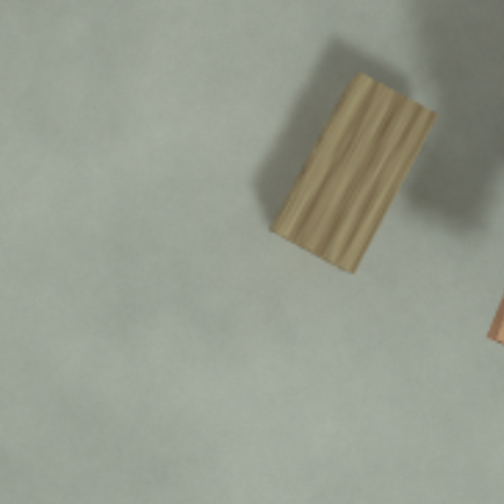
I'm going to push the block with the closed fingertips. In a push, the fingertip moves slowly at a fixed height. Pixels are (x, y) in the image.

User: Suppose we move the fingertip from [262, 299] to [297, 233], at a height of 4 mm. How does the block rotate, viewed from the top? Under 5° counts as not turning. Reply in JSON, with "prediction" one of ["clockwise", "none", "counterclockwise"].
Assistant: {"prediction": "none"}
